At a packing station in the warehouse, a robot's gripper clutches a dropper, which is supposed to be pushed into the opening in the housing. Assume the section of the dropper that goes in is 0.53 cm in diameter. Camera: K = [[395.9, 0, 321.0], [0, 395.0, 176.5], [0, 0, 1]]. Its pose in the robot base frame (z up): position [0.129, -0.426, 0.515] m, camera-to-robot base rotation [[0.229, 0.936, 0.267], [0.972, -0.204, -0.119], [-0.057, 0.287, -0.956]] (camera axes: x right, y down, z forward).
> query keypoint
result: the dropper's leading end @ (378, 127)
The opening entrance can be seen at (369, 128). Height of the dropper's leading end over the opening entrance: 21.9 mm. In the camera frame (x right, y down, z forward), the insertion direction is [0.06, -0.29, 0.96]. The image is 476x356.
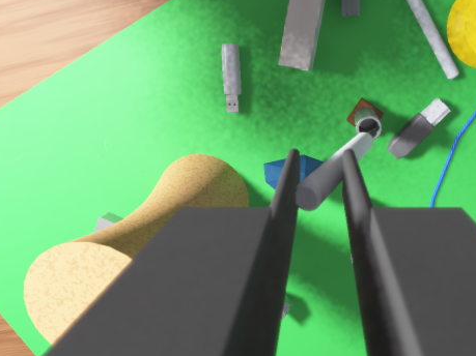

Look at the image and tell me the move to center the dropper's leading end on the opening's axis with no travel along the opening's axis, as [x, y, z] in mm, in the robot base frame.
[3.6, -4.5, 0.0]

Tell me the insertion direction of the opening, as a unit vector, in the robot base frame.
[0.00, 0.00, -1.00]

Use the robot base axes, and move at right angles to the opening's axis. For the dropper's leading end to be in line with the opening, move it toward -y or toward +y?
-y

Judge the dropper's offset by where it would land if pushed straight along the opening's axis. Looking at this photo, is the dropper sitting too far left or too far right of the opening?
It's sitting too far right.

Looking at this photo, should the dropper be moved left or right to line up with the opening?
It should be moved left.

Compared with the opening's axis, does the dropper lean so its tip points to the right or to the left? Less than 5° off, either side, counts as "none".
Right

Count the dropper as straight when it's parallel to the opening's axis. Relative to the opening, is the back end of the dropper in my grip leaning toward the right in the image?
No

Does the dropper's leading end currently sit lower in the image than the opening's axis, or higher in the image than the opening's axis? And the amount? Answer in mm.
4.5 mm higher
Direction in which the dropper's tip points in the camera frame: [0.30, -0.28, 0.91]
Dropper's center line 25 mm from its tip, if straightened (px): (383, 136)
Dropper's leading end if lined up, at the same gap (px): (371, 135)
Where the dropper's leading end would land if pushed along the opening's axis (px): (375, 120)
